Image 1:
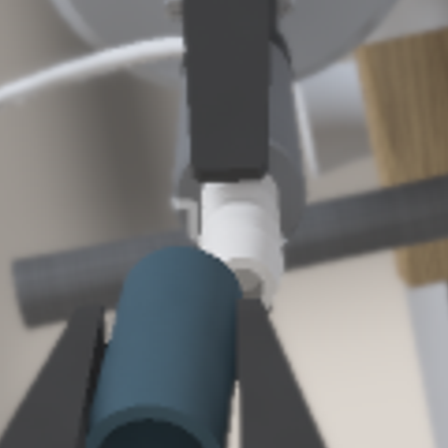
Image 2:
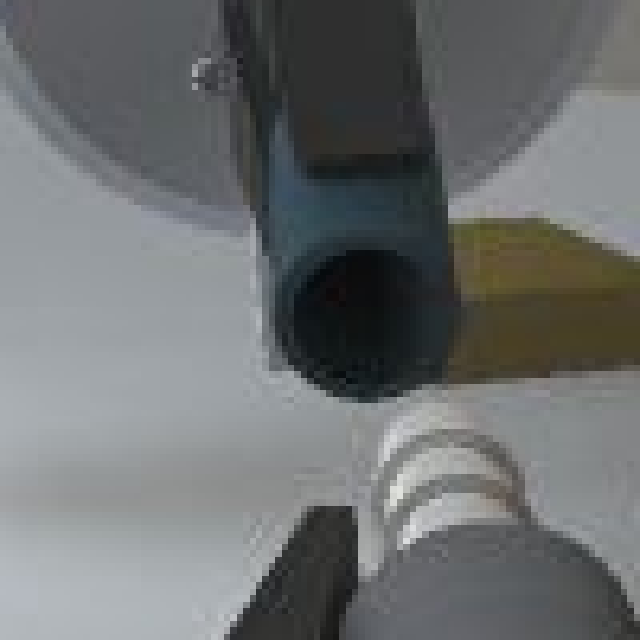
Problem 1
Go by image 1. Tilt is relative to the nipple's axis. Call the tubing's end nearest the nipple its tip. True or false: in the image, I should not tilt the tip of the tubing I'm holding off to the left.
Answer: False
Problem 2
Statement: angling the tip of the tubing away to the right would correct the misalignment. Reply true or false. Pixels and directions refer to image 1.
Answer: false
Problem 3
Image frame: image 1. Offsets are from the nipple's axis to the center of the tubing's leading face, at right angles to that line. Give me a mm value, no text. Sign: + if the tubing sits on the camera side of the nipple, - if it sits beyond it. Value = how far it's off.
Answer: 3.2
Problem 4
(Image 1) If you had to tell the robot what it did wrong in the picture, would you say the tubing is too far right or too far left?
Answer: I'd say it's too far left.
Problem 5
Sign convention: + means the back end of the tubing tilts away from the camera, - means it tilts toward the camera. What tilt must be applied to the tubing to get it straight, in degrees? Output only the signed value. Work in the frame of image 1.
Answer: -3
